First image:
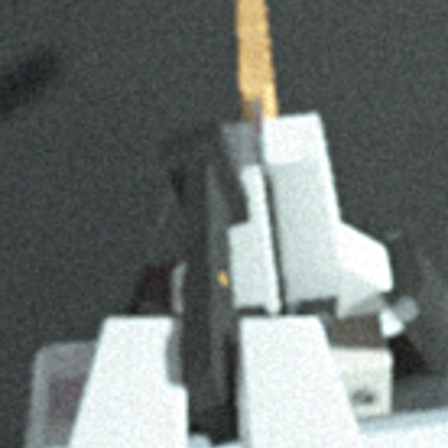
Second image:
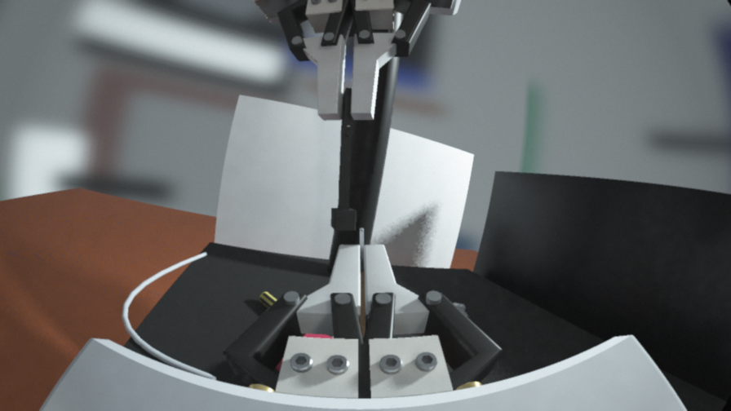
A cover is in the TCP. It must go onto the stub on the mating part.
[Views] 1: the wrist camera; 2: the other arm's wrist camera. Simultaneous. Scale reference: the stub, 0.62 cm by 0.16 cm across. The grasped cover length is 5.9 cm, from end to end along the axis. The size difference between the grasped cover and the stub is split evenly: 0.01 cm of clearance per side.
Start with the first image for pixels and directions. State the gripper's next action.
Turn the cover 12 degrees clockwise, as seen from its tail end. Shift the cover 7.9 mm right and 1.7 mm toward the camera. Then slide it straight on.
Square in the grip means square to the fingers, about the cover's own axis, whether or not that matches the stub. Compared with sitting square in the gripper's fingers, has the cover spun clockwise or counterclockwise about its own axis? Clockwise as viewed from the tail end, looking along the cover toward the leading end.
counterclockwise
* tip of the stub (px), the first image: (261, 156)
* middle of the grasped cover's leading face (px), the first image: (206, 167)
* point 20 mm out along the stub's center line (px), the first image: (265, 218)
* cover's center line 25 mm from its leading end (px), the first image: (208, 247)
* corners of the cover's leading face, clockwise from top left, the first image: (162, 136), (219, 117), (250, 197), (194, 216)
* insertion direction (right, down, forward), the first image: [0.01, -0.37, 0.93]
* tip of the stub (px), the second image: (361, 229)
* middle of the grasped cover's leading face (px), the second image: (342, 228)
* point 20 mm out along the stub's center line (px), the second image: (361, 181)
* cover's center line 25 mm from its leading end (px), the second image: (344, 168)
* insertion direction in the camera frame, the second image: [0.00, 1.00, 0.04]
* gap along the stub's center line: 0.3 mm
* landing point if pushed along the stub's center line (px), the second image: (342, 229)
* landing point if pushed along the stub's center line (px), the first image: (207, 166)
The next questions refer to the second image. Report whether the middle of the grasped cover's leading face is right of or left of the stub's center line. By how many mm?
8.0 mm left
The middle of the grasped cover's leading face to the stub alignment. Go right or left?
right
